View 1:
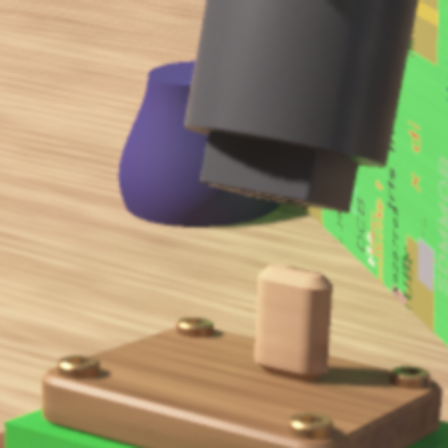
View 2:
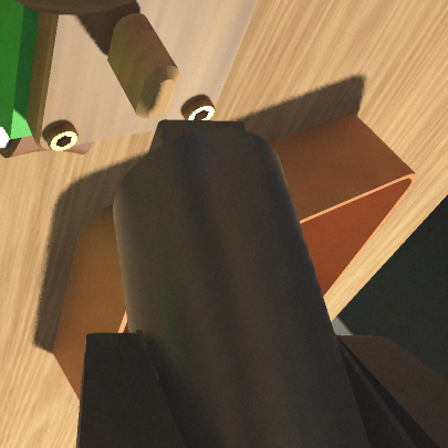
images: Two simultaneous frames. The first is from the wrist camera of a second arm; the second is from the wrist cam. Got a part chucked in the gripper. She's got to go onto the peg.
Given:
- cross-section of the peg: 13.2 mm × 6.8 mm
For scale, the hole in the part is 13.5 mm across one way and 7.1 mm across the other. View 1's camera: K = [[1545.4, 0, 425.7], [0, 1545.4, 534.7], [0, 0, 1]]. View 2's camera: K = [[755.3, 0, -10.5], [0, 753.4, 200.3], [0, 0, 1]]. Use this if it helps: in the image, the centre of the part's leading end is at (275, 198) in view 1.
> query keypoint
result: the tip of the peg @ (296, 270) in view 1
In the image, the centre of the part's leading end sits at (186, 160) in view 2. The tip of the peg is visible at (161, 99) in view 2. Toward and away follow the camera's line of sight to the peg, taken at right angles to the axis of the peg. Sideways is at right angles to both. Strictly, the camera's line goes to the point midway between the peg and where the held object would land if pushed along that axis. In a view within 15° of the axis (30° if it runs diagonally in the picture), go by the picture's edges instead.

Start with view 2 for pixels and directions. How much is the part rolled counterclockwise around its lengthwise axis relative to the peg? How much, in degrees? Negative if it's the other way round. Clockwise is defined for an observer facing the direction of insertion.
0
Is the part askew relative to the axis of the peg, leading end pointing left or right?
right
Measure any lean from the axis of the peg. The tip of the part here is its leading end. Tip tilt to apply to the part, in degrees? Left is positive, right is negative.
+13°
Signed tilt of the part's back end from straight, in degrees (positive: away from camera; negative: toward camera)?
-8°
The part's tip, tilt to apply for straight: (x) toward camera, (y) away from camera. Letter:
x
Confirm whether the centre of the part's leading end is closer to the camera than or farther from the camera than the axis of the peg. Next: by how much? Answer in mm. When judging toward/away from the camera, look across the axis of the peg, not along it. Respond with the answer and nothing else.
4 mm farther
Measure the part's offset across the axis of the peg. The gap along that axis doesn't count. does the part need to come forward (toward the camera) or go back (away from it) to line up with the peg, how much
forward, 4 mm
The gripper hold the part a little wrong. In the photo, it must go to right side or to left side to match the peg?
Right side
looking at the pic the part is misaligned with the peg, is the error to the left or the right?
to the left
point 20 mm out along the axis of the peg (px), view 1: (302, 146)
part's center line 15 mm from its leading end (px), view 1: (292, 105)
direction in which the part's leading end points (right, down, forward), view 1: [-0.20, 0.97, 0.15]
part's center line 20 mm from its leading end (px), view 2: (207, 256)
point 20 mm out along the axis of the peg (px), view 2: (210, 185)
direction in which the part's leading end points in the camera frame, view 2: [-0.01, -0.80, 0.60]
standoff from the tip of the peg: 11 mm
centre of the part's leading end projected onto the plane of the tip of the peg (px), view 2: (160, 114)
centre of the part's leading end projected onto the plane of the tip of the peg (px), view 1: (272, 266)
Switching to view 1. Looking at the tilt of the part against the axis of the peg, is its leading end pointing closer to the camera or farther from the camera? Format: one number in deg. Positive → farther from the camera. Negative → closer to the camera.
-13
